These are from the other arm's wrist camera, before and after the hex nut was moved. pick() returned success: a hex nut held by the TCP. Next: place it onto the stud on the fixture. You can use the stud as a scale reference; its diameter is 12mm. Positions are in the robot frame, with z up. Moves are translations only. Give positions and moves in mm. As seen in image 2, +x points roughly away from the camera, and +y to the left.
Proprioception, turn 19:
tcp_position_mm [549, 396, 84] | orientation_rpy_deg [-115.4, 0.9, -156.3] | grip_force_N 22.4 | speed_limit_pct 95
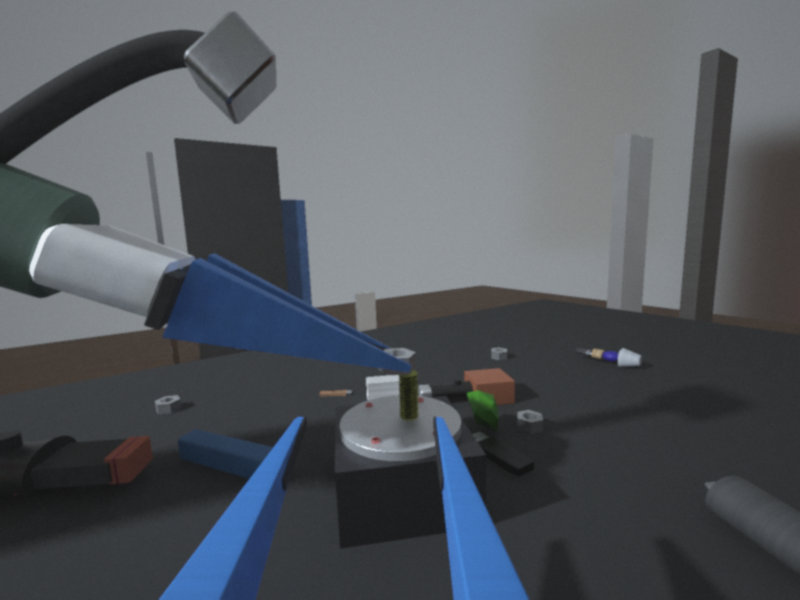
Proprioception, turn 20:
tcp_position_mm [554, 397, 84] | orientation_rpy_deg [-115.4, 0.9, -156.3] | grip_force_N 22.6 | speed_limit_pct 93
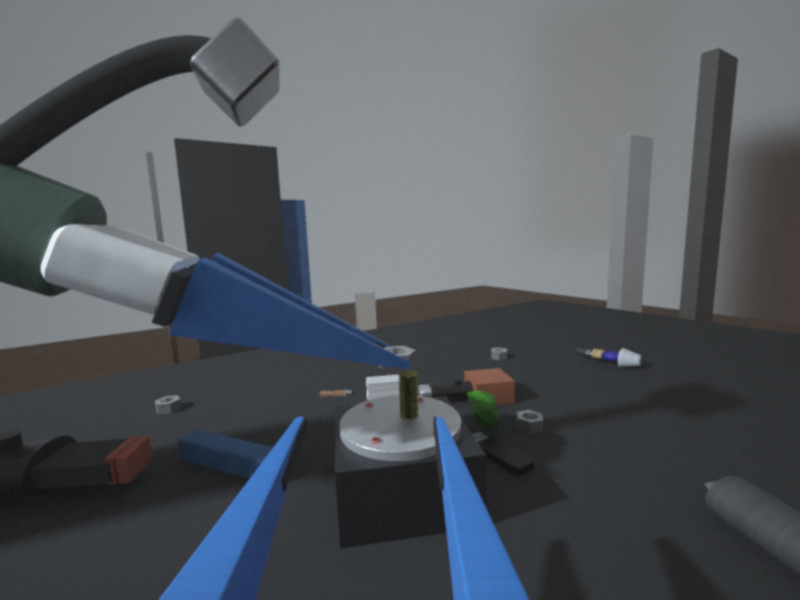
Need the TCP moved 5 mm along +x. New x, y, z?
[559, 397, 84]
